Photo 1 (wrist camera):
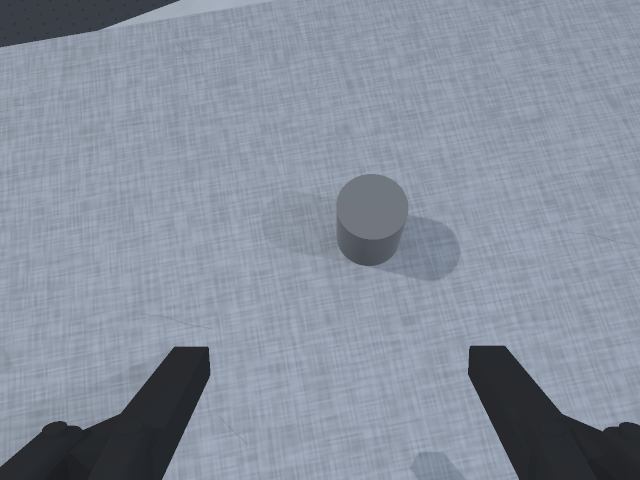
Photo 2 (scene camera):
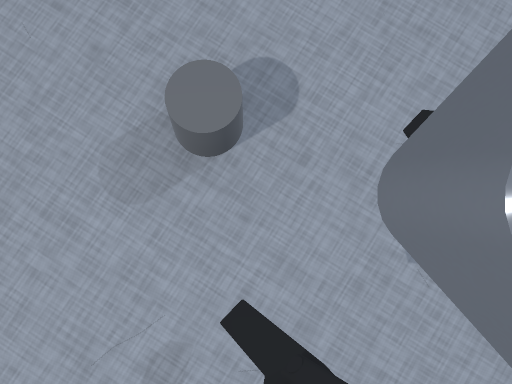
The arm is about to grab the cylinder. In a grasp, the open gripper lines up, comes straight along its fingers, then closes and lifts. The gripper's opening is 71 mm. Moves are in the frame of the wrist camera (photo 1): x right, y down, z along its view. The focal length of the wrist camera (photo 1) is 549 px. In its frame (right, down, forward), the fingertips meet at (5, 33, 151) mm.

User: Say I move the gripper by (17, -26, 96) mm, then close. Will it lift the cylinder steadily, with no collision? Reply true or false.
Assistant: false

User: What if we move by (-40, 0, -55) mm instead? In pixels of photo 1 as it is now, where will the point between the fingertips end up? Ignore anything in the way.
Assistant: (118, 430)

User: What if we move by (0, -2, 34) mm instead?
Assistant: (334, 333)

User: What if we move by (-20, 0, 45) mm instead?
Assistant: (279, 333)

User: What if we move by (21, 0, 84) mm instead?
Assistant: (381, 317)

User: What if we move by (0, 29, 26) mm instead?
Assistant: (335, 432)

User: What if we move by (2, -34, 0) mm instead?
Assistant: (345, 237)
